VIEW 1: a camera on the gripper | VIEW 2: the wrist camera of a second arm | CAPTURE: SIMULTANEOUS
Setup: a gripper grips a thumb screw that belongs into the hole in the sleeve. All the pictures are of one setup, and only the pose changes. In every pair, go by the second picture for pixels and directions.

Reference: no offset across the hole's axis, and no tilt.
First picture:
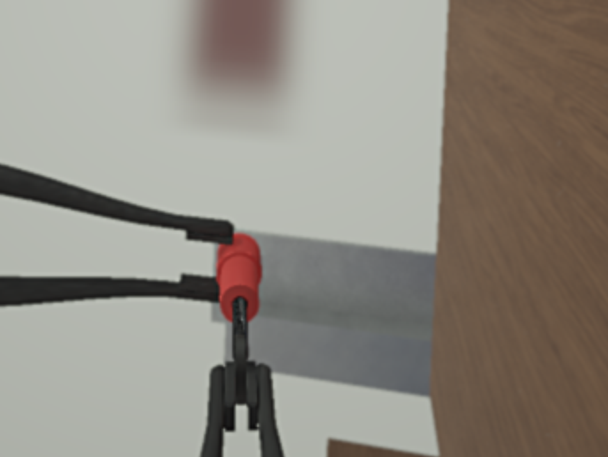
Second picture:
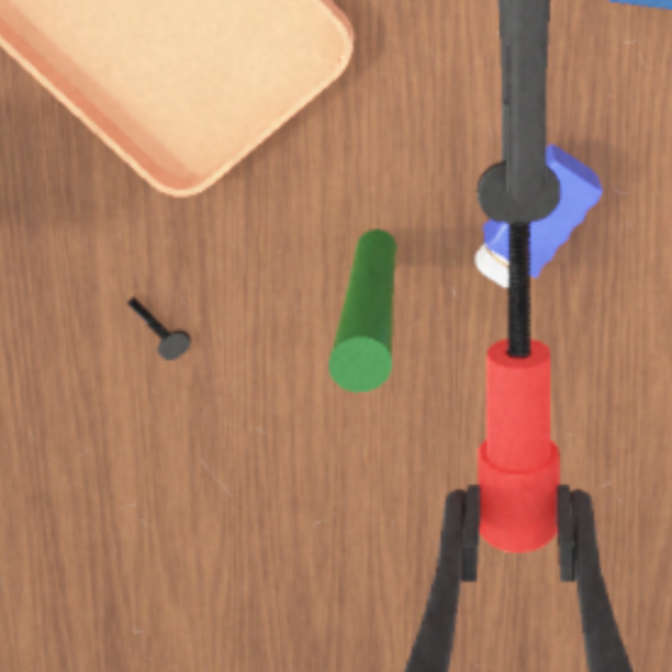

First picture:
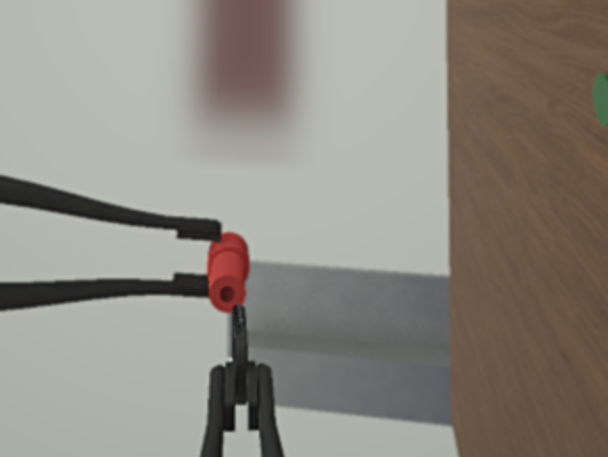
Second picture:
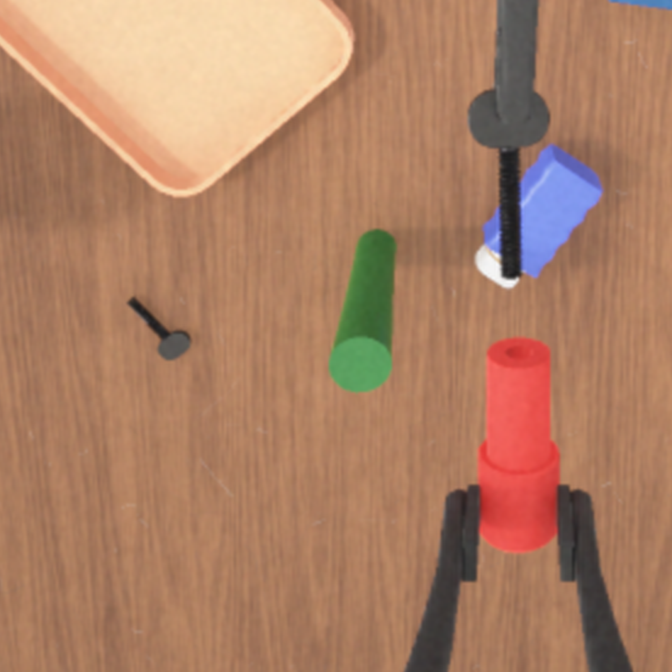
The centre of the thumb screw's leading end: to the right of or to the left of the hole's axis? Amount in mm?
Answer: Left, 1.3 mm
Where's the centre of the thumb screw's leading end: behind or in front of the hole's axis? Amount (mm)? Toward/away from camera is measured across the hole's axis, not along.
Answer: Behind, 3.0 mm
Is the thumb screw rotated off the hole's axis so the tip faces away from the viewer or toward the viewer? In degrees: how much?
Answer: Toward, 1 degree
